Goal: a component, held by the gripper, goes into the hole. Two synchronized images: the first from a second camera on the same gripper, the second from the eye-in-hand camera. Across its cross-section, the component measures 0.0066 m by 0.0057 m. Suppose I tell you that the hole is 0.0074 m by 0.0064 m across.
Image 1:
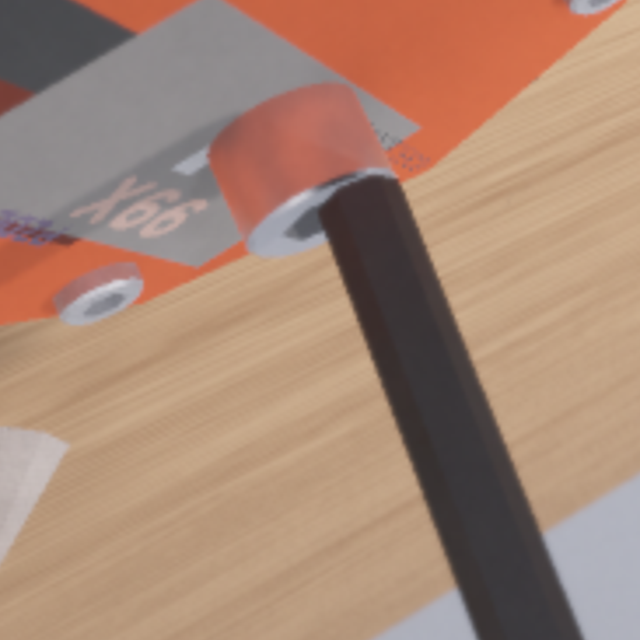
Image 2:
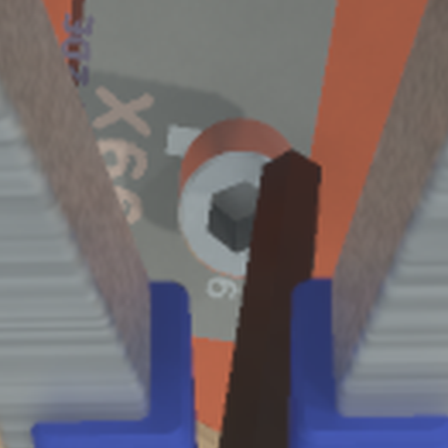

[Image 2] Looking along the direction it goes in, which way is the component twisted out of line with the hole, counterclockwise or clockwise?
It's twisted 9° counterclockwise out of line.

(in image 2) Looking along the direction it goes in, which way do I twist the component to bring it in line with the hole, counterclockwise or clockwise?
Twist it 9° clockwise.

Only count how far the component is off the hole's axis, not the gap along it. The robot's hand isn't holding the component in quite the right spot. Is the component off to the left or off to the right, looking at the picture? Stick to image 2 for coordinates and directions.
It's off to the right.

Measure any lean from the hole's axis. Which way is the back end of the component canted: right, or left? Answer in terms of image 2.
It's canted left.

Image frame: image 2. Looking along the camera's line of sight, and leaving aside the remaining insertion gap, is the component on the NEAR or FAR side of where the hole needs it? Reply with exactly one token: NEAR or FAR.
NEAR
